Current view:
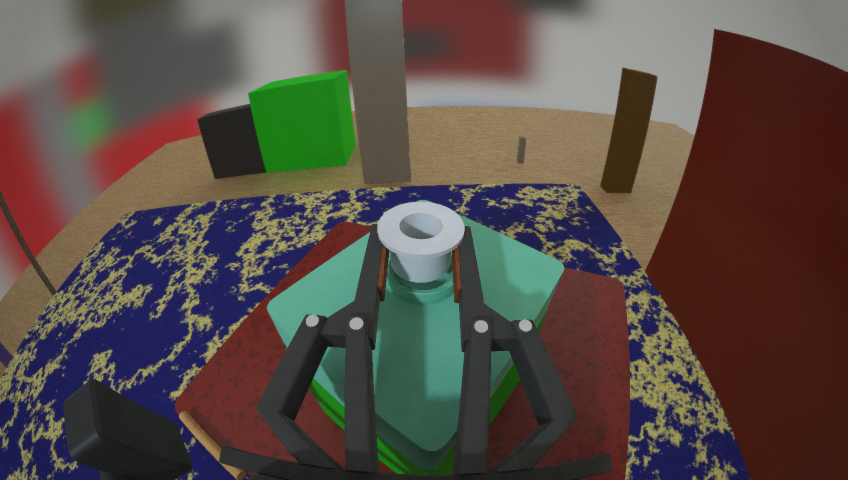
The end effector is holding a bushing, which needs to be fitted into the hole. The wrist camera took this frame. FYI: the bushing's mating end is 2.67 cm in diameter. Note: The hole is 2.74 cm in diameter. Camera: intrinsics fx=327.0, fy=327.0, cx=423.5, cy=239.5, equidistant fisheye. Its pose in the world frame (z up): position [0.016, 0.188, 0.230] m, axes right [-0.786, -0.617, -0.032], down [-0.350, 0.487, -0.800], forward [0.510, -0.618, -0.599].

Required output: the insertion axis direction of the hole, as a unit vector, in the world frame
[0.07, 0.00, -1.00]

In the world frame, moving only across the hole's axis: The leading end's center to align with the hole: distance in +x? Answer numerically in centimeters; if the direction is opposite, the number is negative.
0.0

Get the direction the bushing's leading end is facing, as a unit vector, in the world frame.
[0.07, -0.01, -1.00]

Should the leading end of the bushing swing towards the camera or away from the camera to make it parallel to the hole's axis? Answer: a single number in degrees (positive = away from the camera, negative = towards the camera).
-0.2

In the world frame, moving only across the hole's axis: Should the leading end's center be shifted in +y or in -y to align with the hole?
-y
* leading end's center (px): (420, 261)
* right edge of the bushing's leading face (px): (449, 261)
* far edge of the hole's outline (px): (422, 245)
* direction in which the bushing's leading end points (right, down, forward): [-0.02, 0.77, 0.64]
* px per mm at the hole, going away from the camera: 1.5
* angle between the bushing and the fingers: 98.0°
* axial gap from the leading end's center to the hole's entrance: 0.4 cm
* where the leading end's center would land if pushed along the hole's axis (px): (420, 266)
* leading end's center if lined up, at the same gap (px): (422, 259)
